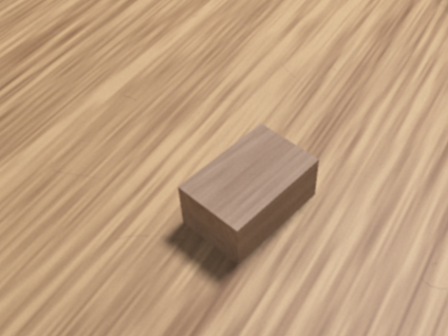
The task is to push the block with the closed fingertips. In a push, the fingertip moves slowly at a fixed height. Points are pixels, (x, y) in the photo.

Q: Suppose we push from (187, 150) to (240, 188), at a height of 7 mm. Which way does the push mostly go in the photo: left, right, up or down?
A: right

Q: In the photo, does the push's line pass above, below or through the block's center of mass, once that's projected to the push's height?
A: Through it

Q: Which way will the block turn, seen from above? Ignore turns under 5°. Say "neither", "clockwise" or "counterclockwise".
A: neither
